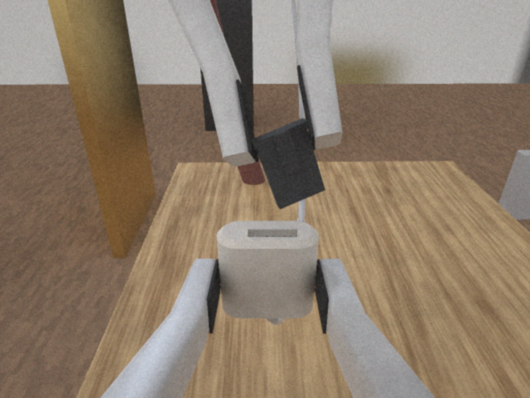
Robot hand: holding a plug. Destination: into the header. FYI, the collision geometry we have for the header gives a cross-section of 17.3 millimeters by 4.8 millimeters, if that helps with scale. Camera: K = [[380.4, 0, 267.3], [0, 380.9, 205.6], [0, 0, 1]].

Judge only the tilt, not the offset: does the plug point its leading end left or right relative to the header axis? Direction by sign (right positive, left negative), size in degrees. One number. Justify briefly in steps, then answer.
Leading end at x=301, y=197
20 mm back along its center line: x=283, y=144
If it were straight, that would be at x=303, y=141
The difference has a component of 20.5 px left
At about 3.16 px/mm, that's 20.5 / 3.16 = 6.5 mm
Its rear end leans asin(6.5 / 20) = 19° that way, so its leading end points right
Answer: 19

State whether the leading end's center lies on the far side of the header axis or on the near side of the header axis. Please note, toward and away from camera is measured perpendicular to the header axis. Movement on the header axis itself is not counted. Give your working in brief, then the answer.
Leading end at x=301, y=197, header at x=272, y=232
Gap along the axis ≈ 10.4 mm
Pushed straight in, it lands at x=299, y=223
Its miss has a component of 10.2 px to the far side
Scale that way ≈ 1.56 px/mm
Offset = 10.2 / 1.56 = 6.5 mm
Answer: far side

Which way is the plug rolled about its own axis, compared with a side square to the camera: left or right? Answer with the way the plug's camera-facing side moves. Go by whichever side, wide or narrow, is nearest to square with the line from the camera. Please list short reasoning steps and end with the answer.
Across its leading end, its midline runs from x=278, y=207 to x=323, y=188
Square to the camera, that would run from x=277, y=205 to x=324, y=189
So it's rolled about 10° right
Answer: right

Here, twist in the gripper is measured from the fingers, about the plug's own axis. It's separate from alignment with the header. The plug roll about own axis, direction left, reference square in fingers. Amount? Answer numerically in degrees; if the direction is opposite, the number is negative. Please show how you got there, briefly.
Across its leading end, its midline runs from x=278, y=207 to x=323, y=188
Square in the fingers, that would run from x=277, y=204 to x=325, y=190
So it's rolled about 14° right
Answer: -14

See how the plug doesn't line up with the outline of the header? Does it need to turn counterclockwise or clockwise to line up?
clockwise
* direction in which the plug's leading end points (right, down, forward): [0.32, 0.84, 0.44]
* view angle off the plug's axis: 63°
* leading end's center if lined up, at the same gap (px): x=273, y=206
